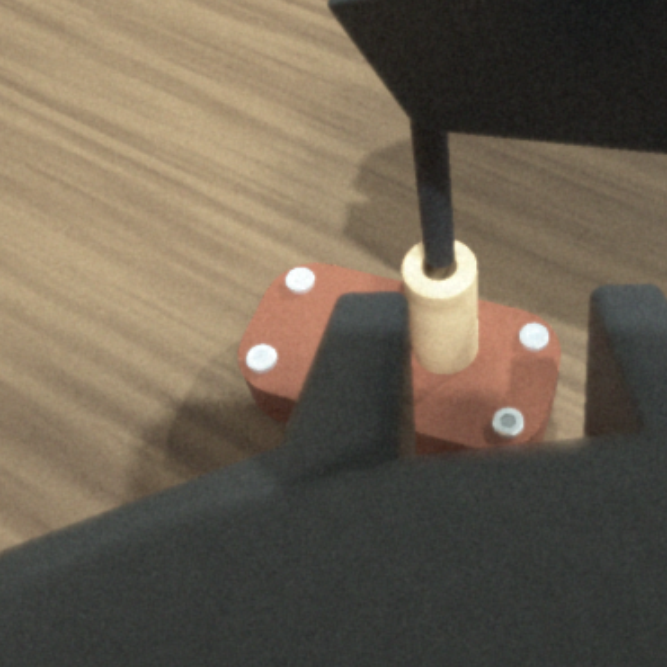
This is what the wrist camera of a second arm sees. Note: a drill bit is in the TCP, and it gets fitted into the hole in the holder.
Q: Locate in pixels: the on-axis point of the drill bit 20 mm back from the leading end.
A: [432, 167]
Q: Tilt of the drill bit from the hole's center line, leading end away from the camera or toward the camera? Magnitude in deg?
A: 0°
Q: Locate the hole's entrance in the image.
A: [439, 265]
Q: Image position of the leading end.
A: [440, 257]
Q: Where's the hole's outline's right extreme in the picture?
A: [457, 264]
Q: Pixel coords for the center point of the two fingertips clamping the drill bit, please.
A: [383, 15]
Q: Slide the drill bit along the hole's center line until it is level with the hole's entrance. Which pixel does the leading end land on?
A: [440, 265]
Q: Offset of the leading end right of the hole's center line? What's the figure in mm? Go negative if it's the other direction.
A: 0
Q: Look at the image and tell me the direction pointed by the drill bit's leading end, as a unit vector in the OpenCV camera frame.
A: [0.03, 0.57, 0.82]
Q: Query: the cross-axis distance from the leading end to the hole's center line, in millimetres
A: 0 mm
